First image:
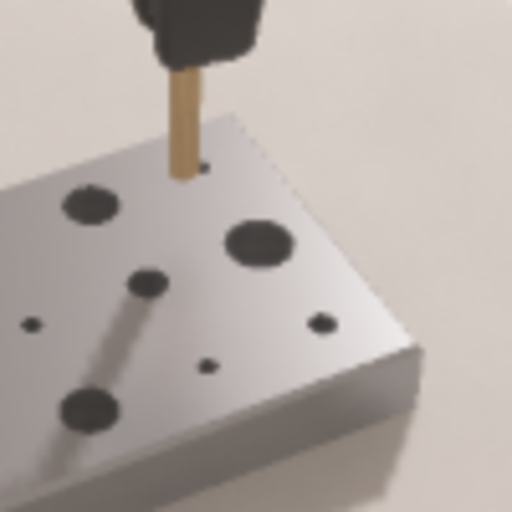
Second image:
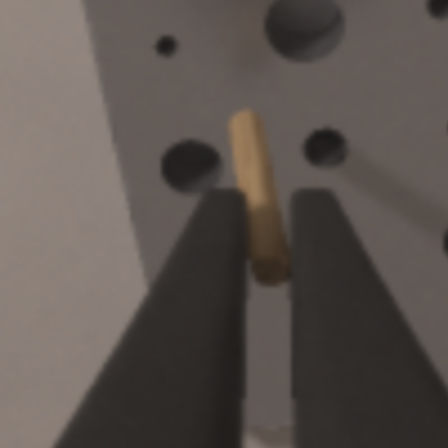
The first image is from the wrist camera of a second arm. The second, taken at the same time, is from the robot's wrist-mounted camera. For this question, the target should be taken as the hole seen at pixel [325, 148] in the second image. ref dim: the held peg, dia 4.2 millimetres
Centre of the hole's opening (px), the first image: (147, 283)
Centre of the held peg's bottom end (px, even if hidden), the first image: (183, 172)
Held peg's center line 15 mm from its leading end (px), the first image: (185, 96)
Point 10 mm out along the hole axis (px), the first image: (148, 230)
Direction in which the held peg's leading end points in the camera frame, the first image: [-0.02, 0.61, 0.79]
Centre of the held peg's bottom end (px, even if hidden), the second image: (246, 123)
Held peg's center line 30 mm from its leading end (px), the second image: (270, 258)
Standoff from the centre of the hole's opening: 9 mm
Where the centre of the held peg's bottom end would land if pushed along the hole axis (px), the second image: (247, 91)
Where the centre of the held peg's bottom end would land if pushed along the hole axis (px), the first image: (182, 222)
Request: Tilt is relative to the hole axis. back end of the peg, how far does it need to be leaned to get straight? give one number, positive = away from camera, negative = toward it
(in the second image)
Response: -2.1°
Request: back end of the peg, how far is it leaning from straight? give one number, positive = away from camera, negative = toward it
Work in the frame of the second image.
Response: +2.1°
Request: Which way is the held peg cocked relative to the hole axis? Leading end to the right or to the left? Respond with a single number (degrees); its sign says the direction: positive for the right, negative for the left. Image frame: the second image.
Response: -5.4
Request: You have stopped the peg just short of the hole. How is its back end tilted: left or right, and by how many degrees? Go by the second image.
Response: Right, 5.4°
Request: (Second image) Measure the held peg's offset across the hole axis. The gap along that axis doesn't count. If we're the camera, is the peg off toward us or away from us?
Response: toward us
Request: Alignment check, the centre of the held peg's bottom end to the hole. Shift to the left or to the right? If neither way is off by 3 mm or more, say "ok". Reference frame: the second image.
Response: Right
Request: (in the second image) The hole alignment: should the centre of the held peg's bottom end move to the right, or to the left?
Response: Right
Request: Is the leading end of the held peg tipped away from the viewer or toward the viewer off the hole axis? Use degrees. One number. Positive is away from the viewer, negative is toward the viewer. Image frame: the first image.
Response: +5.8
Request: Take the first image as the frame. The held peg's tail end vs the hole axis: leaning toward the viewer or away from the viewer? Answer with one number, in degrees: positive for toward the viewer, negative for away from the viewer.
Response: +5.8
